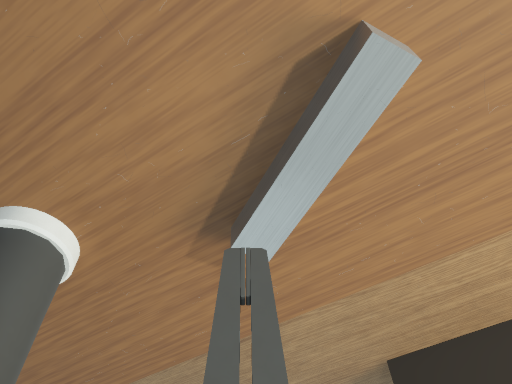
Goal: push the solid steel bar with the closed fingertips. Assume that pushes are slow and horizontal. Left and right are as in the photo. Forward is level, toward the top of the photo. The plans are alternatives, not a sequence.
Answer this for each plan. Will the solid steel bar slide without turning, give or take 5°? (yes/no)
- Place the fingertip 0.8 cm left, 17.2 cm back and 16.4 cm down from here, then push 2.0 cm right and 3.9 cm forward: yes
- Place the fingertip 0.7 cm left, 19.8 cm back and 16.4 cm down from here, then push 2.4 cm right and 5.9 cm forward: yes
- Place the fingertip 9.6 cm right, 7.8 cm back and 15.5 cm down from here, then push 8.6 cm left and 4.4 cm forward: no
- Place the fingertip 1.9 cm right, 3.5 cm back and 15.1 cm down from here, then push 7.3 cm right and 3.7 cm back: no
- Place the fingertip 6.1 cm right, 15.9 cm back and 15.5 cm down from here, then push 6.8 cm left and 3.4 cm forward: no
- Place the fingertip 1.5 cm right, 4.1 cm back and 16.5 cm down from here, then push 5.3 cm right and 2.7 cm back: no
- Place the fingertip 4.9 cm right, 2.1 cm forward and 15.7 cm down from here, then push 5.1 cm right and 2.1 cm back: no
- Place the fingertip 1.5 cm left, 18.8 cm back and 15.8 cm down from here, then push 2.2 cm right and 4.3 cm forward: yes
